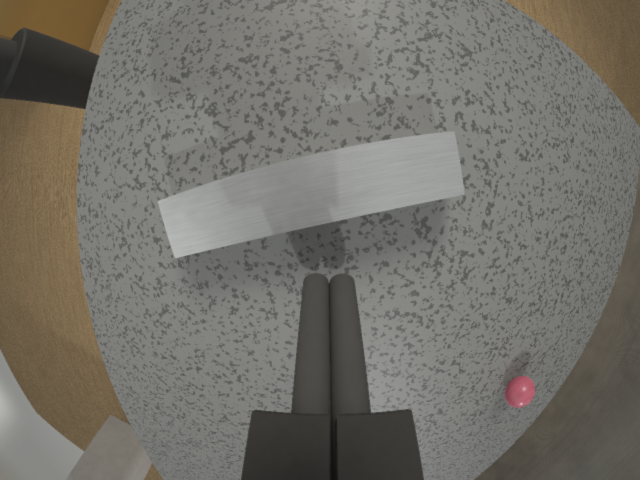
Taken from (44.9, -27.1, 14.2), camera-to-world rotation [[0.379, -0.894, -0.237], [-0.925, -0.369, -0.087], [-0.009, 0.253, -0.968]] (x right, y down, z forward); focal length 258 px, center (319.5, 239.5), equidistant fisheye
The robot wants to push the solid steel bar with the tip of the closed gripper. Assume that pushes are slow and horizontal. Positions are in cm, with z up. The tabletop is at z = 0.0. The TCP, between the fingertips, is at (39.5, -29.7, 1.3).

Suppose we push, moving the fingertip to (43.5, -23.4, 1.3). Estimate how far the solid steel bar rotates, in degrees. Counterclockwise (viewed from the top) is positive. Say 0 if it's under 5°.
-28

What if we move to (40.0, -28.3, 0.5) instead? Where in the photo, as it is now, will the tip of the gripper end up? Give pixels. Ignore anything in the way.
(309, 264)
